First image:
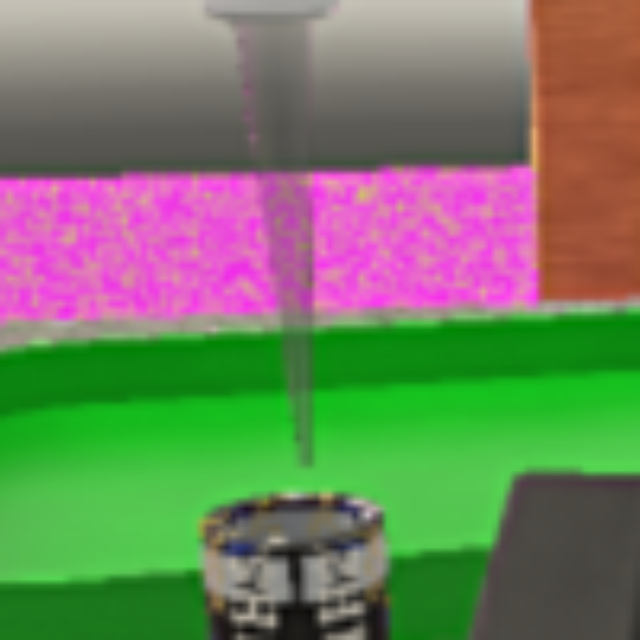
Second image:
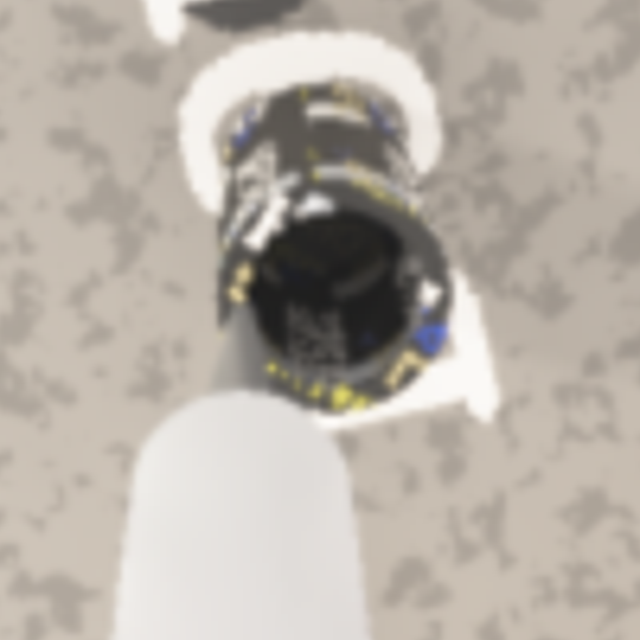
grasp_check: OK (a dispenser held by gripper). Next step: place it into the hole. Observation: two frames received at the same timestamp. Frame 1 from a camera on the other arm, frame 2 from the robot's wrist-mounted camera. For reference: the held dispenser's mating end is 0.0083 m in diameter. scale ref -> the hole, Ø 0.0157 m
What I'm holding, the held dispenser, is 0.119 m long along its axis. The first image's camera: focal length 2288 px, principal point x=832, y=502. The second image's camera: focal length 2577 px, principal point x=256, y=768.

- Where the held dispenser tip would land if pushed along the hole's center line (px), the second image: x=241, y=302
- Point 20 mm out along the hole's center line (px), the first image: x=281, y=347
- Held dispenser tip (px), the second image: x=241, y=312
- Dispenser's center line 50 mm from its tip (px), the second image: x=241, y=487
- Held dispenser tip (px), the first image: x=306, y=465
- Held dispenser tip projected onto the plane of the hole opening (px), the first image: x=308, y=497
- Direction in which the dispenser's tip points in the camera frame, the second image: [-0.01, -0.40, 0.92]

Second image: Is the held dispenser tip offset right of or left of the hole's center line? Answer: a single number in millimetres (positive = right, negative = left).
-8.0

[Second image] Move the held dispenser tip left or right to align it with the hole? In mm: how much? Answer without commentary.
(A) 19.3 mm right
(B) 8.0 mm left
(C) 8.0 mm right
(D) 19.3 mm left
C
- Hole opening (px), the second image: x=334, y=299
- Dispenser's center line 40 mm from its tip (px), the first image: x=280, y=119
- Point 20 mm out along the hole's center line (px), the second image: x=343, y=354

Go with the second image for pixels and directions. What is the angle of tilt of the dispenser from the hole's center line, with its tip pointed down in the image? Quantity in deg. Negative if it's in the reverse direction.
-1

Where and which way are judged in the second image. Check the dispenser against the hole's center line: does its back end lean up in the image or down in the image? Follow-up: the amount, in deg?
Down, 1 degree
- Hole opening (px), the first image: x=292, y=518
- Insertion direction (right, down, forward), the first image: [-0.01, 0.95, 0.31]
